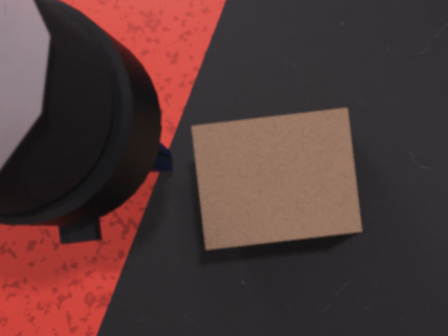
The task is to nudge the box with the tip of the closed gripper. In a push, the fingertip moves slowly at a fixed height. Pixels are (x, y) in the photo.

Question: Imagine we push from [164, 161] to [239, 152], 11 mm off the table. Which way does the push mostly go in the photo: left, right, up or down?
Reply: right

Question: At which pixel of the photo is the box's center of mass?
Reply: [286, 184]

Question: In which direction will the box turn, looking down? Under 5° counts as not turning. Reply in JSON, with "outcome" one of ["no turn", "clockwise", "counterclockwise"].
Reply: {"outcome": "clockwise"}
